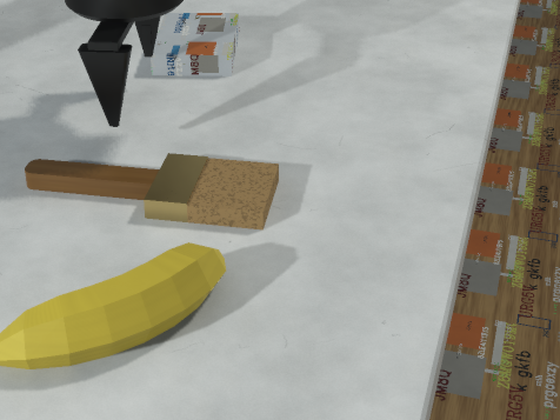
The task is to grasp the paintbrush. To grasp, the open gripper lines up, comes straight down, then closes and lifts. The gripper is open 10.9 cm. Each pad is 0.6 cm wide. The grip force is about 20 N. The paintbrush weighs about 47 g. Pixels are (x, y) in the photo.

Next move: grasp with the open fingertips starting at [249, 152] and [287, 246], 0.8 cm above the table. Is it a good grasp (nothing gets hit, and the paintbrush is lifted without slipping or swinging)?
No.
